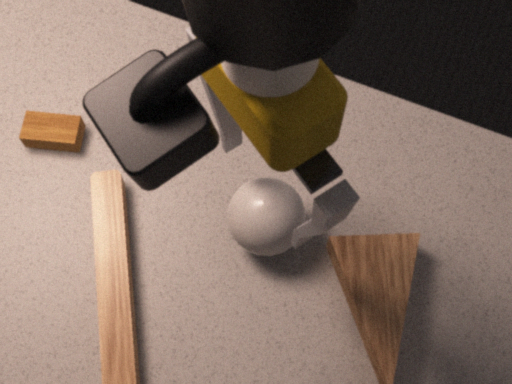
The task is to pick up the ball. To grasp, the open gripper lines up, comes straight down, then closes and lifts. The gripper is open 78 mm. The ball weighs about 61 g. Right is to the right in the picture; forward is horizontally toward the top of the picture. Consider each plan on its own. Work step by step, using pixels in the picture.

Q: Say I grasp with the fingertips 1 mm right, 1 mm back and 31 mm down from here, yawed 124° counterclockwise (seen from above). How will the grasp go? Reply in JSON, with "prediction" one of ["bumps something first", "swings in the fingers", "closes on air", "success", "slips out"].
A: Open fingertips: [245, 257] and [286, 162]
Their height above the table: 47 mm
Way in: clear.
The fingers overlap it by 11 mm from their tips.
They meet a corner or a slope.
That's too steep for friction to hold.
Answer: {"prediction": "slips out"}

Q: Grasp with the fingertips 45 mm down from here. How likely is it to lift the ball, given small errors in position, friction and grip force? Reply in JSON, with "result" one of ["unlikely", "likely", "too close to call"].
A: Open fingertips: [236, 174] and [296, 257]
Their height above the table: 33 mm
Way in: clear.
The fingers overlap it by 25 mm from their tips.
Width at the pads: 56 mm
Once gripped, the pads press on it about 10° from head-on.
Weight: about 61 g
Center of mass: [266, 216], 1 mm horizontally from the middle of where it's gripped
The pads can hold that.
Answer: {"result": "likely"}

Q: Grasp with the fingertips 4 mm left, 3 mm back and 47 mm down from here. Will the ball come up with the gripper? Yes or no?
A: Open fingertips: [231, 178] and [290, 261]
Their height above the table: 31 mm
Way in: clear.
The fingers overlap it by 27 mm from their tips.
Width at the pads: 57 mm
Once gripped, the pads press on it about 10° from head-on.
Weight: about 61 g
Center of mass: [266, 216], 5 mm horizontally from the middle of where it's gripped
The pads can hold that.
Answer: Yes

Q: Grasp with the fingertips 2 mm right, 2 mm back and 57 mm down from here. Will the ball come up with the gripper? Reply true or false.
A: Open fingertips: [239, 182] and [298, 264]
Their height above the table: 21 mm
Way in: clear.
The fingers overlap it by 37 mm from their tips.
Width at the pads: 56 mm
Once gripped, the pads press on it head-on.
Weight: about 61 g
Center of mass: [266, 216], 1 mm horizontally from the middle of where it's gripped
The pads can hold that.
Answer: true

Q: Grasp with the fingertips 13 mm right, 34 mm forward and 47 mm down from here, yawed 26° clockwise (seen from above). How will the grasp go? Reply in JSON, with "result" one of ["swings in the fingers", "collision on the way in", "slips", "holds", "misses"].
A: Open fingertips: [274, 127] and [290, 221]
Their height above the table: 31 mm
Way in: a finger hits the ball at [282, 211].
Answer: {"result": "collision on the way in"}

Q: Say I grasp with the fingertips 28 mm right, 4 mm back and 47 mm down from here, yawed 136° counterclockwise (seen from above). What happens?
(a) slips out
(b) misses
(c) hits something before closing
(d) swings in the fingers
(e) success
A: Open fingertips: [296, 271] and [312, 172]
Their height above the table: 31 mm
Way in: clear.
The fingers overlap it by 17 mm from their tips.
They meet a corner or a slope.
That's too steep for friction to hold.
Answer: a
